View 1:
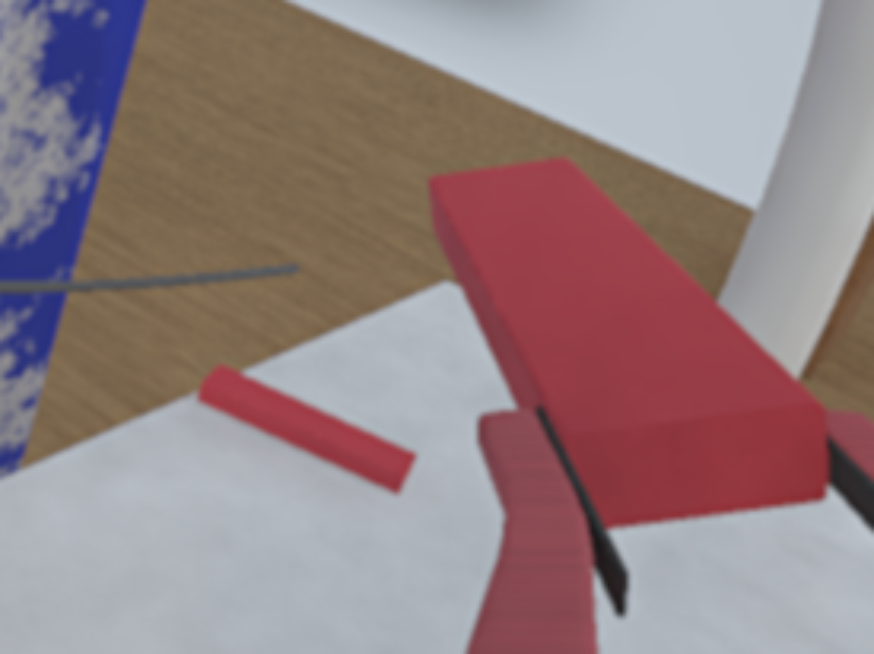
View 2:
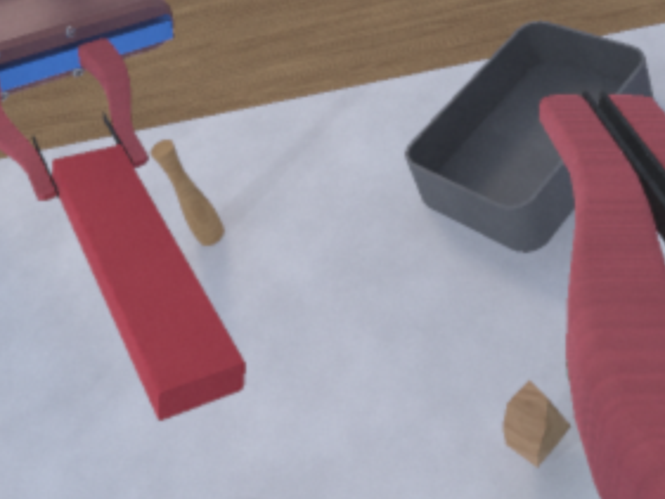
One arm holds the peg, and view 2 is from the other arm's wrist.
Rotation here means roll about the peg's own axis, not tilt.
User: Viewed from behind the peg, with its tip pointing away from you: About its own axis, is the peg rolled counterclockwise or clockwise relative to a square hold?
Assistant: counterclockwise
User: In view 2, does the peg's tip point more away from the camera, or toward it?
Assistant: toward
